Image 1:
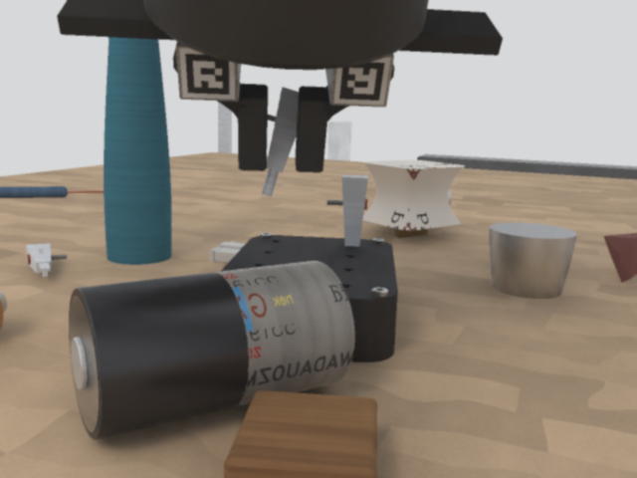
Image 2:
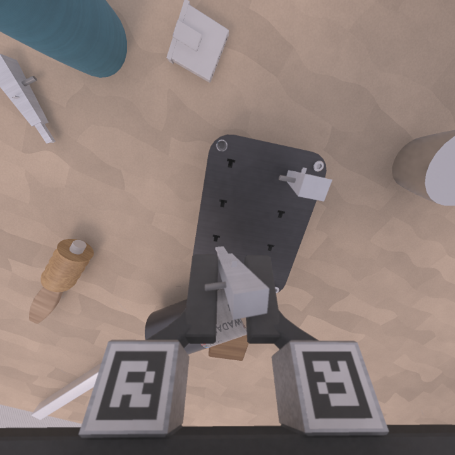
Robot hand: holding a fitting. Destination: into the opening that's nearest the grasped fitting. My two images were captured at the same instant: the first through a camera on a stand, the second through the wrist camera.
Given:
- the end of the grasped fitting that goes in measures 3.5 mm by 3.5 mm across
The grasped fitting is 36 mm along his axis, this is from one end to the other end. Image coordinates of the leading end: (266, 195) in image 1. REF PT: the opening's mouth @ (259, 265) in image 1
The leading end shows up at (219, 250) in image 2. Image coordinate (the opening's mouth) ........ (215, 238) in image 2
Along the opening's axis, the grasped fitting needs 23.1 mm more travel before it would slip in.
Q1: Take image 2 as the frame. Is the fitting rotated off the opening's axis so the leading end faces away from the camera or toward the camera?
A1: Away

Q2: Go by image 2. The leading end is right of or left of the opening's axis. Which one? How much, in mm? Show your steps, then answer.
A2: Leading end at (219, 250), opening at (215, 238)
Gap along the axis ≈ 23.1 mm
Pushed straight in, it lands at (220, 229)
Its miss has a component of 3.8 px right
Scale that way ≈ 1.88 px/mm
Offset = 3.8 / 1.88 = 2.0 mm
=> Right, 2.0 mm

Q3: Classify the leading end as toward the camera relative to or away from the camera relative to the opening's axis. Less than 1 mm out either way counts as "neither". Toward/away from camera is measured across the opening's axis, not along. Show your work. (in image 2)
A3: Image 2: leading end at (219, 250), opening at (215, 238)
Image 1: leading end at (266, 195), opening at (259, 265)
Let g be the gap along the axis, d the offset away from image 2's camera, and s the offset to the right in image 2
s ≈ 2.0 mm
In image 2 it looks 5.0 mm out along the axis: 0.43 g + 0.9 d - 0.02 s = 5.0
In image 1 it looks 23.7 mm out along the axis: 0.97 g - 0.25 d - 0.01 s = 23.7
Solving: g = 23.1 mm, d = -5.4 mm
=> Toward

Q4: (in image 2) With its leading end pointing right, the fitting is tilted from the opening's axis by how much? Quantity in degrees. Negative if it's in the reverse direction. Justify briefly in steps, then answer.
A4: Leading end at (219, 250)
30 mm back along its center line: (243, 291)
If it were straight, that would be at (217, 300)
The difference has a component of 25.9 px right
At about 3.39 px/mm, that's 25.9 / 3.39 = 7.6 mm
Its rear end leans asin(7.6 / 30) = 15° that way, so its leading end points left
=> -15

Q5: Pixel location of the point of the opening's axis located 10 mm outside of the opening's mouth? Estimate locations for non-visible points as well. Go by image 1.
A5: (259, 236)

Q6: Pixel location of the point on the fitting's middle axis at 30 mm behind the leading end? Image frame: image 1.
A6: (291, 109)

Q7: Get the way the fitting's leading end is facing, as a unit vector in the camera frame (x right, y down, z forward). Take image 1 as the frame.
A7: [-0.28, 0.95, 0.09]

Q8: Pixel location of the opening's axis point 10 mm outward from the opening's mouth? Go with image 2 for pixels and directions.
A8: (215, 247)

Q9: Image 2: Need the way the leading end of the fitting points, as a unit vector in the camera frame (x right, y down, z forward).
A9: [-0.27, -0.30, 0.91]

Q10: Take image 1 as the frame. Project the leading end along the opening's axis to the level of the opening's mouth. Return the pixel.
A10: (265, 261)
